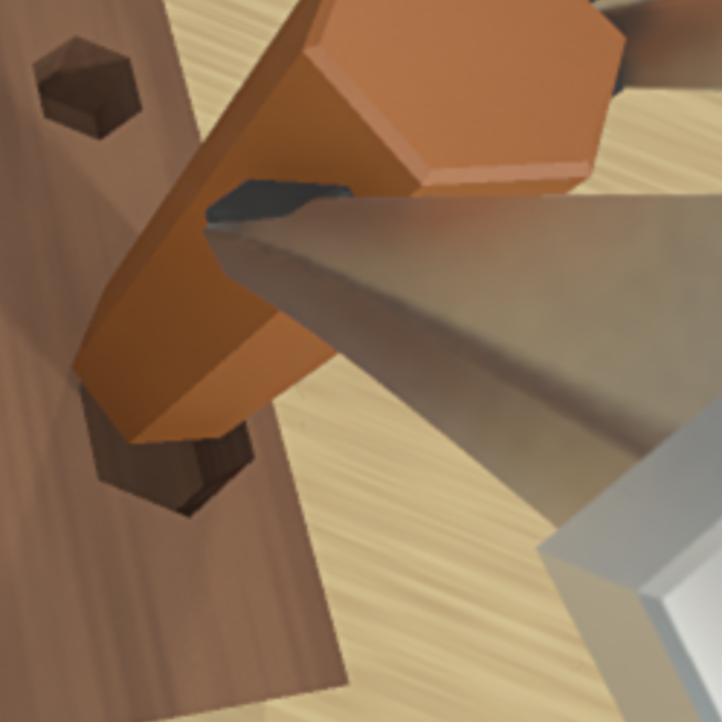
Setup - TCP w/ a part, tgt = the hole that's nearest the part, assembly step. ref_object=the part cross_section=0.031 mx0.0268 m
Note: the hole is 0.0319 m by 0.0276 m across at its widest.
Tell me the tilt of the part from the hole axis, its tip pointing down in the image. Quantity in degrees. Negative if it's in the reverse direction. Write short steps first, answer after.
Tip at (159, 362)
50 mm back along its center line: (256, 262)
If it were straight, that would be at (281, 257)
The difference has a component of 5.5 px down in the image
At about 7.13 px/mm, that's 5.5 / 7.13 = 0.8 mm
Its rear end leans asin(0.8 / 50) = 1° that way, so its tip points up in the image
Final answer: -1
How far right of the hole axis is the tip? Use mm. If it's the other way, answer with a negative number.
-0.8
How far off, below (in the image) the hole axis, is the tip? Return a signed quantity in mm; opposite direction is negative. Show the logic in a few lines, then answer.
Tip at (159, 362), hole at (166, 421)
Gap along the axis ≈ 1.2 mm
Pushed straight in, it lands at (157, 364)
Its miss has a component of 56.9 px up in the image
Scale that way ≈ 5.88 px/mm
Offset = 56.9 / 5.88 = 9.7 mm
Final answer: -9.7
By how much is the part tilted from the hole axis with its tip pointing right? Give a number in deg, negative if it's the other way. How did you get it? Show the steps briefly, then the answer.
Tip at (159, 362)
50 mm back along its center line: (256, 262)
If it were straight, that would be at (281, 257)
The difference has a component of 24.9 px left
At about 7.17 px/mm, that's 24.9 / 7.17 = 3.5 mm
Its rear end leans asin(3.5 / 50) = 4° that way, so its tip points right
Final answer: +4
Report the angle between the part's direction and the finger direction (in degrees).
27
